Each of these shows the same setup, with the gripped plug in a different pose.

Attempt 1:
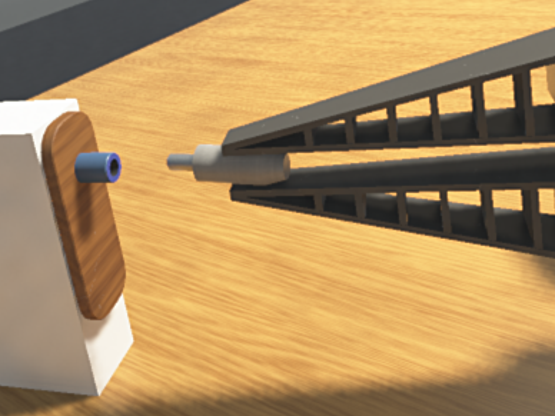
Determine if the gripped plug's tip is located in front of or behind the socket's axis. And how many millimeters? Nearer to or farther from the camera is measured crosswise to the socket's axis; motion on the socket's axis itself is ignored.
Behind, 3.4 mm

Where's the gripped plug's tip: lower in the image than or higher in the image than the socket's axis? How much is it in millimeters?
Higher, 1.7 mm

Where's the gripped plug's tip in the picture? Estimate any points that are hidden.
(169, 161)

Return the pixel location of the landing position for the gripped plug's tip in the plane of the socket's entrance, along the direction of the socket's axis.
(119, 162)

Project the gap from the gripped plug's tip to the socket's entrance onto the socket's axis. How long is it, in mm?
18.5 mm

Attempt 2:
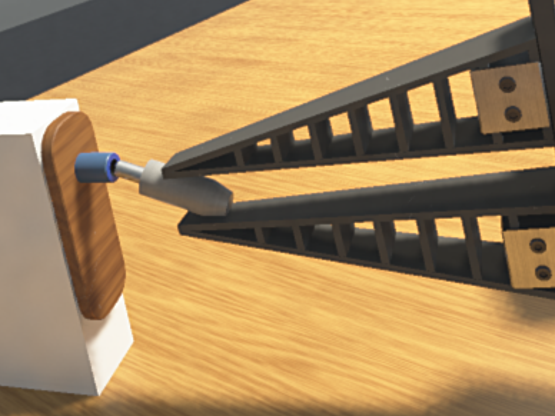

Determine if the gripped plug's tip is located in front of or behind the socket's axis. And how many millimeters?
Behind, 0.2 mm

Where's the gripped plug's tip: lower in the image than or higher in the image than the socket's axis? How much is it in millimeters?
0.0 mm

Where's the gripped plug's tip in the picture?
(116, 167)

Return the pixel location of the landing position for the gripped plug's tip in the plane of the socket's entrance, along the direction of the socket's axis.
(114, 167)

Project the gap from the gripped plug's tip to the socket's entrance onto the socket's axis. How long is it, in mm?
0.8 mm

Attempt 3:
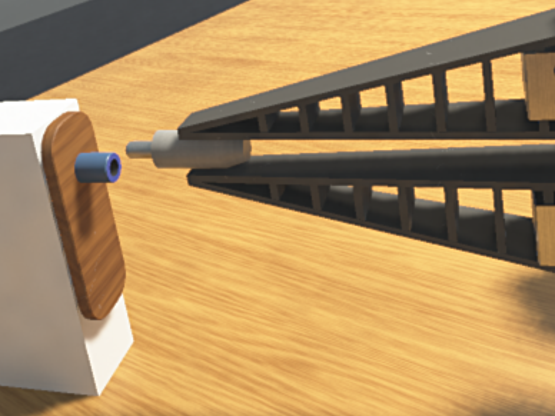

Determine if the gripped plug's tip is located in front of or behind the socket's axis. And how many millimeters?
In front, 7.6 mm

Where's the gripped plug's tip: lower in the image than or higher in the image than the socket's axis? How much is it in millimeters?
Higher, 5.5 mm

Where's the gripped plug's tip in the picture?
(128, 150)

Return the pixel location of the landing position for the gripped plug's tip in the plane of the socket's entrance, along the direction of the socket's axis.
(102, 150)

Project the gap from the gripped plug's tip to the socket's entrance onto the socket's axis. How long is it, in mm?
9.4 mm

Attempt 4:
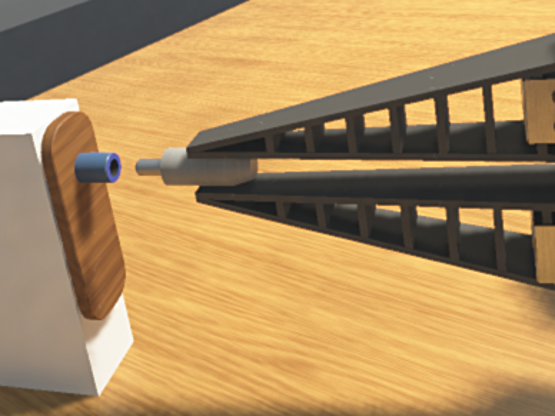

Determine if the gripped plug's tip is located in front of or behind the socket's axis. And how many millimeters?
0.0 mm

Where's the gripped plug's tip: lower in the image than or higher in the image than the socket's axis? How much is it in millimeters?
0.0 mm

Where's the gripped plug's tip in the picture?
(137, 167)

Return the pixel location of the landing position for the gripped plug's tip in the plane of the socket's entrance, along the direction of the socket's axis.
(114, 167)

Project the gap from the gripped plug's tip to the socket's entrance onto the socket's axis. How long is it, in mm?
8.9 mm

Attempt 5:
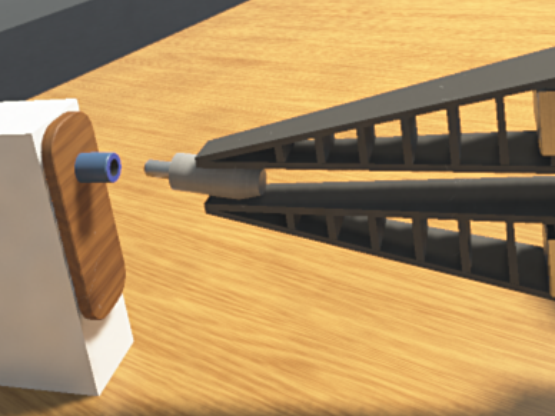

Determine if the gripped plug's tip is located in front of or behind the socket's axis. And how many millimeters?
Behind, 0.1 mm

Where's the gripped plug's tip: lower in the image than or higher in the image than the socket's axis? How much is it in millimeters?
Lower, 0.1 mm

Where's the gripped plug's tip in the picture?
(146, 167)

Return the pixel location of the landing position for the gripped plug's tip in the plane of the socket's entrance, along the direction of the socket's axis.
(114, 167)

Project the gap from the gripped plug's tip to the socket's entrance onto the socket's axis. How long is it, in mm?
12.0 mm

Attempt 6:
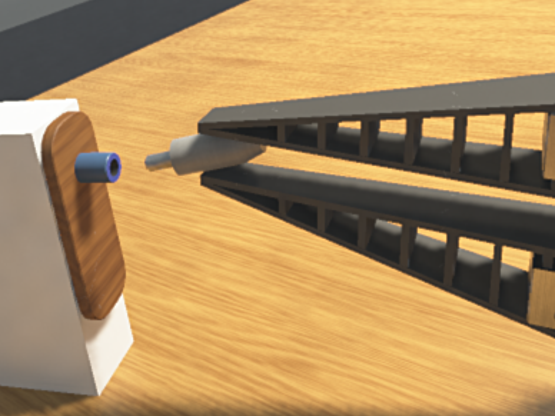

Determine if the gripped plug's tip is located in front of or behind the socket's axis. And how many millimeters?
Behind, 0.7 mm

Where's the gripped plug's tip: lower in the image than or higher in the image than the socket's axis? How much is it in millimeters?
Higher, 1.0 mm

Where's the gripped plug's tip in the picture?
(147, 163)

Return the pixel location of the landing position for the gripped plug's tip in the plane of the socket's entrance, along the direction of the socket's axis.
(115, 164)

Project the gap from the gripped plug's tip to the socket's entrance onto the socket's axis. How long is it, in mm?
12.0 mm

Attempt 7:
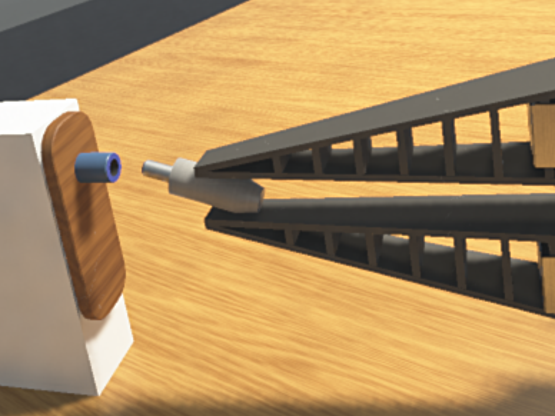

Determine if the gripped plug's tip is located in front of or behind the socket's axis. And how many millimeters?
0.0 mm

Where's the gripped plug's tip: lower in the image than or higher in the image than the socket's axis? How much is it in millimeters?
0.0 mm

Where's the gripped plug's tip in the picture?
(143, 167)

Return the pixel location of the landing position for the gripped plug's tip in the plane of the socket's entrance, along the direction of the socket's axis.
(114, 167)

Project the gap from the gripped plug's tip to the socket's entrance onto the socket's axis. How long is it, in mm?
11.0 mm

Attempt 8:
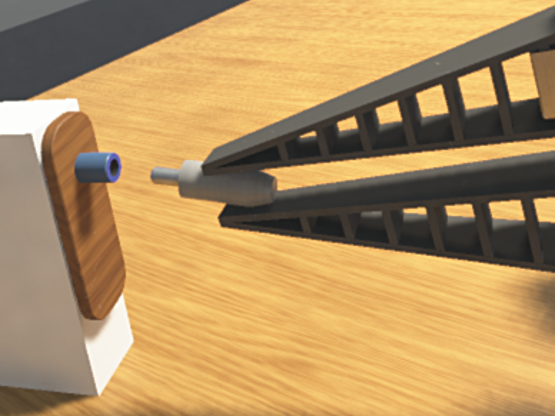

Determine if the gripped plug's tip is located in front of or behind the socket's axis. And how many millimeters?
In front, 2.4 mm

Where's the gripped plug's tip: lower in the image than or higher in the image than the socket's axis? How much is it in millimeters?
Lower, 2.4 mm

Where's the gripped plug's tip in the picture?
(152, 174)

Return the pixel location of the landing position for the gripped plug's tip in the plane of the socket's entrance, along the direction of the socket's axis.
(110, 175)

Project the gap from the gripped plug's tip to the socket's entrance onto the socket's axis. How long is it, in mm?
15.5 mm
